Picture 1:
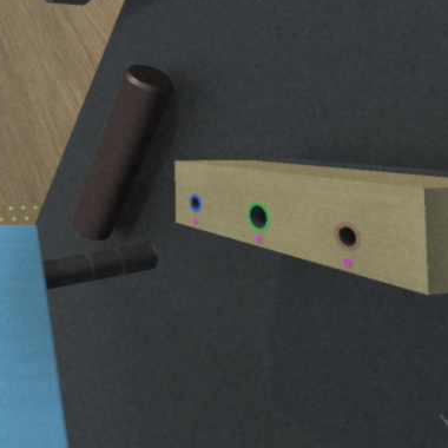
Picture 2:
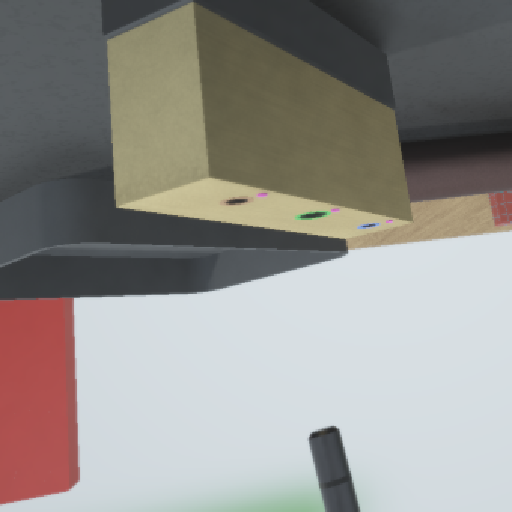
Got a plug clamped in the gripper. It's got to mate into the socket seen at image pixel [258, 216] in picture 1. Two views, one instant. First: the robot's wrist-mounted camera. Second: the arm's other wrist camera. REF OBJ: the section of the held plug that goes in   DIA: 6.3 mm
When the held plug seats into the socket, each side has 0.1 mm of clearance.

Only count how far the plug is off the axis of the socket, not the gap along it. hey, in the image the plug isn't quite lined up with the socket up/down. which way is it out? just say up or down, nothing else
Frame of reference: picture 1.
down
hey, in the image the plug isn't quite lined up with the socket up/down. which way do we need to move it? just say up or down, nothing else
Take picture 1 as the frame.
up
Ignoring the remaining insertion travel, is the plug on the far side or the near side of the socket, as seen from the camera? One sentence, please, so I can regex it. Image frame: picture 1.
It is on the near side.
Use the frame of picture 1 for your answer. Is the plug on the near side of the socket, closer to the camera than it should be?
Yes
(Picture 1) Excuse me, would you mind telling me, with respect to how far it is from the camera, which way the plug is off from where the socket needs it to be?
Too near the camera
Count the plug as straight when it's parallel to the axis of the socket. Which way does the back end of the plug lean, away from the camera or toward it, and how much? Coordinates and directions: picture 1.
Away from the camera, 4.2 degrees.
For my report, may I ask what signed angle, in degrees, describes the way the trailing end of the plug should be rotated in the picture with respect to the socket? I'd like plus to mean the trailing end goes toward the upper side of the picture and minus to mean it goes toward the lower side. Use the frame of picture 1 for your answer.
+5.9°
